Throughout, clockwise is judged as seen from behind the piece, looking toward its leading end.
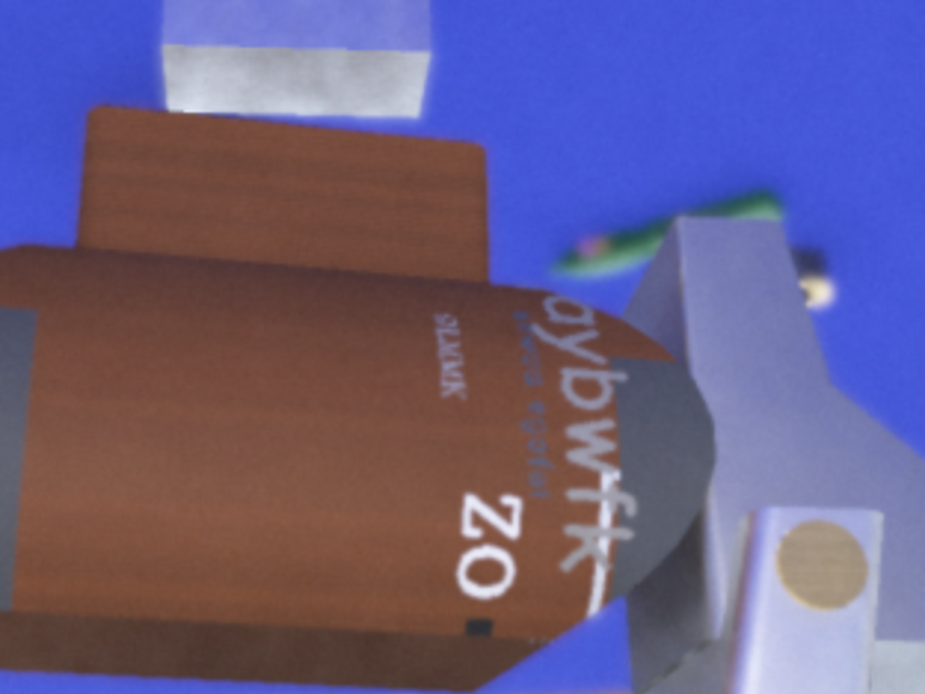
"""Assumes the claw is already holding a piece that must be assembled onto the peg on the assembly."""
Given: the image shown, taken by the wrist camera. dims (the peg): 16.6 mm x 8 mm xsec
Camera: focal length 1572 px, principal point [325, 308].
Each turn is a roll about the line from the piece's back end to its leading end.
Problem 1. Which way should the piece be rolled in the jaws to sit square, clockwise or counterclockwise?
Counterclockwise
